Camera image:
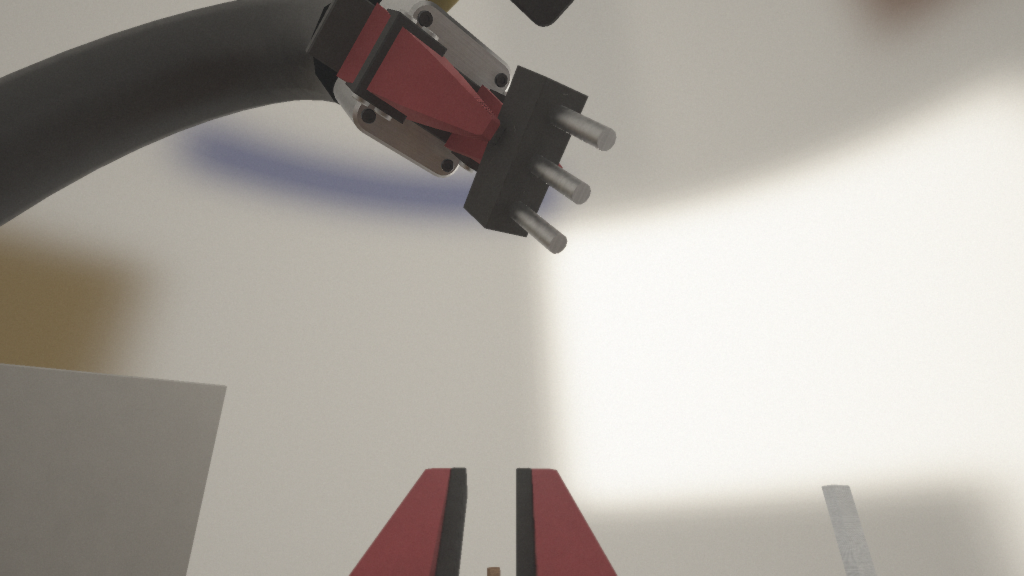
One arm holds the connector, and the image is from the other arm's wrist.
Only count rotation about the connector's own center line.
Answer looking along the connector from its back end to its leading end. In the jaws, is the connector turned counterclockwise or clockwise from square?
clockwise
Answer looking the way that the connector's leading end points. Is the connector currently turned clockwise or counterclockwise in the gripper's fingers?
clockwise
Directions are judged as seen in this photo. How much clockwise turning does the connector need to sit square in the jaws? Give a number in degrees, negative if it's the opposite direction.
+14
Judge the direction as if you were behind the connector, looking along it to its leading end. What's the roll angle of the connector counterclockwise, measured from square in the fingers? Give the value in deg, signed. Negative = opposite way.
-14
